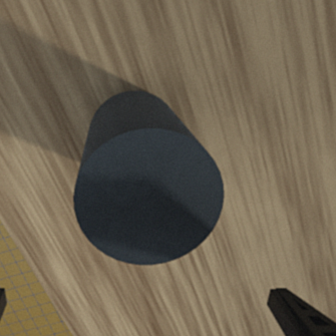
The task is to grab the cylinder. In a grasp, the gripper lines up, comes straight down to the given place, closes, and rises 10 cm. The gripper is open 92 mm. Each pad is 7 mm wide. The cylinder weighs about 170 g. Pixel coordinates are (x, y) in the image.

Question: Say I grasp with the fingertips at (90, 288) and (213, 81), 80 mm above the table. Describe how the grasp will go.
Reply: It's held firmly, and lifts cleanly.
